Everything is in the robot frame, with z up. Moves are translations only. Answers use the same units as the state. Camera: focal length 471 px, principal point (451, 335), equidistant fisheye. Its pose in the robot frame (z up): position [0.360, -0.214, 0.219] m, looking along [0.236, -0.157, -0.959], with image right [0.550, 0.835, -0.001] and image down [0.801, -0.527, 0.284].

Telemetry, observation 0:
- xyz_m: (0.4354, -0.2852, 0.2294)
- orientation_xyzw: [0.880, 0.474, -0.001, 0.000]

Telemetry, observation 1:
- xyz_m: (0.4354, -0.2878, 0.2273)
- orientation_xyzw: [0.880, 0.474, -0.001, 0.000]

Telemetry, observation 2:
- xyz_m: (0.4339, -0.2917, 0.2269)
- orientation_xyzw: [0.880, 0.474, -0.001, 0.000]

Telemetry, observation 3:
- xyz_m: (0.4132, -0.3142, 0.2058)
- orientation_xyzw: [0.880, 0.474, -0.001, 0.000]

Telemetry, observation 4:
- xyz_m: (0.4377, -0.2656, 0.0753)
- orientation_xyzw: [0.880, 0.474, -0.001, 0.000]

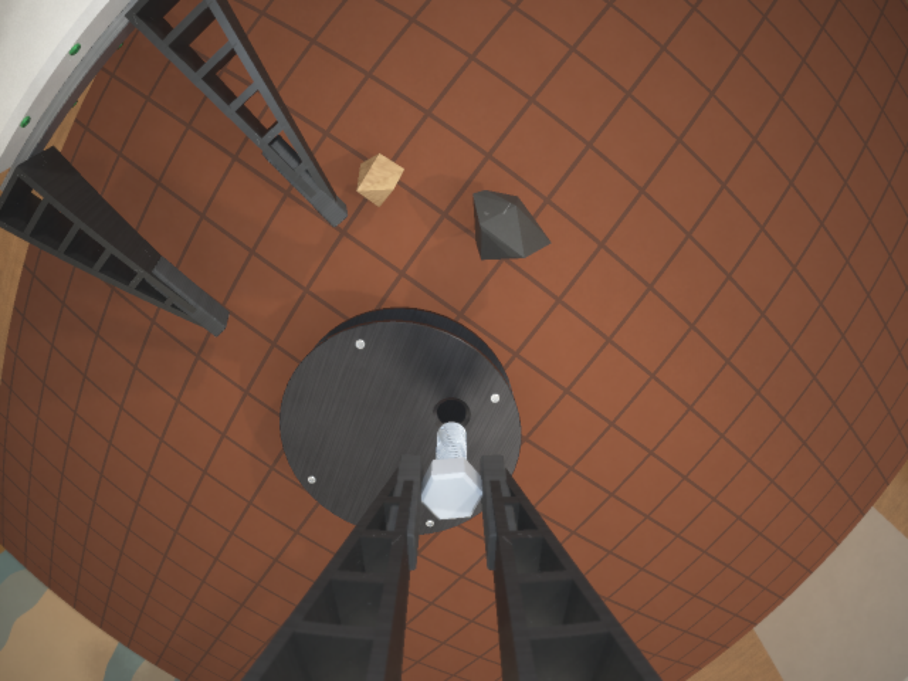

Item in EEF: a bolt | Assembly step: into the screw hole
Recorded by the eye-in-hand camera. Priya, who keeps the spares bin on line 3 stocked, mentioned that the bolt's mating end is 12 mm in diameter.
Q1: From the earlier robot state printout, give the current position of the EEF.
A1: (0.4377, -0.2656, 0.0753)
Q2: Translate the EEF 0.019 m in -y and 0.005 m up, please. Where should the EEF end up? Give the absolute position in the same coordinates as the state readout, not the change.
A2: (0.4377, -0.2846, 0.0803)
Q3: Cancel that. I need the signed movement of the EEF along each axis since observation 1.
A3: (0.0023, 0.0222, -0.1520)
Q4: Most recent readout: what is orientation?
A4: [0.880, 0.474, -0.001, 0.000]
